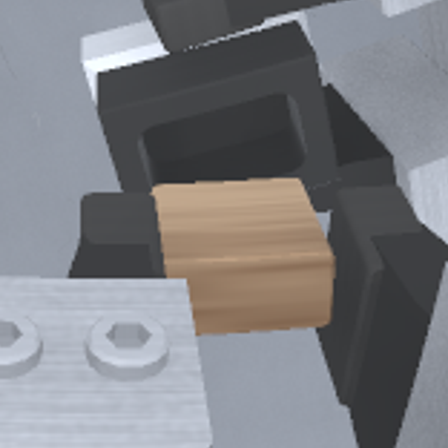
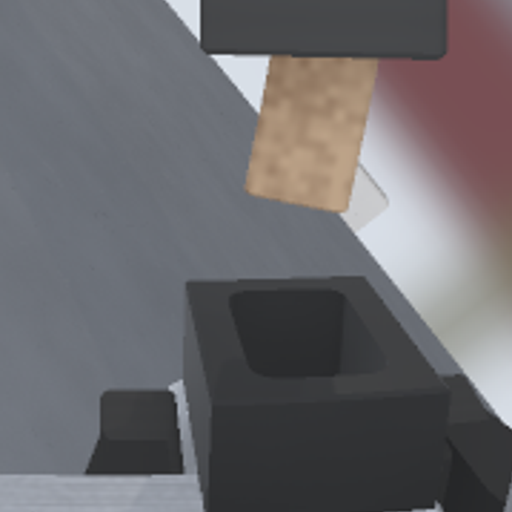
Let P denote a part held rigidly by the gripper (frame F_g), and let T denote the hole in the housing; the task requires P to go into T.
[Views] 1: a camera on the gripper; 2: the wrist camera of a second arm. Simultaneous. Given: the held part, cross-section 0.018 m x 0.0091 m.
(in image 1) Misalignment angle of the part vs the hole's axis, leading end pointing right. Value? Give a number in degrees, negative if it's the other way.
0
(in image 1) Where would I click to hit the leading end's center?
[227, 214]
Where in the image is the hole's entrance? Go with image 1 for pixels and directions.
[223, 149]
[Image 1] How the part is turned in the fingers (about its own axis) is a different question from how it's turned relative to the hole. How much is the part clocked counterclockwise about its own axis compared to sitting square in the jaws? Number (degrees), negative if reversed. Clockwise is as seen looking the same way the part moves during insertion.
+4
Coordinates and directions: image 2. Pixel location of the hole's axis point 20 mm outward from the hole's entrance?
[311, 122]
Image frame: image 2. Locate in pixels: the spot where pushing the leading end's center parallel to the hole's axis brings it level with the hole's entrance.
[291, 322]
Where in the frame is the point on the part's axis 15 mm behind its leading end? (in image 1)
[240, 271]
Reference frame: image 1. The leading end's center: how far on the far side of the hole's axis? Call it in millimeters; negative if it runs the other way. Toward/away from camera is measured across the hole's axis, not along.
+0.7
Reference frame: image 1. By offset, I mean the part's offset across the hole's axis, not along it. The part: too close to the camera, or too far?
Too far
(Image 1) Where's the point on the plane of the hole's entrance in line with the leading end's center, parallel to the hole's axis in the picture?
[212, 157]
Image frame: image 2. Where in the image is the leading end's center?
[297, 184]
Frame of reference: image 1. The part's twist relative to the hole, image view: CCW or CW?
CW
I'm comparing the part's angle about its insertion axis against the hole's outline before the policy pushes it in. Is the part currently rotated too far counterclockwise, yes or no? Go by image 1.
No.
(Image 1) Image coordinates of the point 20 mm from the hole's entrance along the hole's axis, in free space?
[247, 235]
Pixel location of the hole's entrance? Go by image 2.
[302, 328]
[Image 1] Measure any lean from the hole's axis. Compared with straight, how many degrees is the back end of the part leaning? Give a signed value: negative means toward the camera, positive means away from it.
-10°
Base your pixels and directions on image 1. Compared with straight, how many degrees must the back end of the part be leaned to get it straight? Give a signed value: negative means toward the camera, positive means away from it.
+10°
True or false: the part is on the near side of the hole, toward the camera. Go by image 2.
False
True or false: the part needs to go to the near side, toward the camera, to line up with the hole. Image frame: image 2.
True
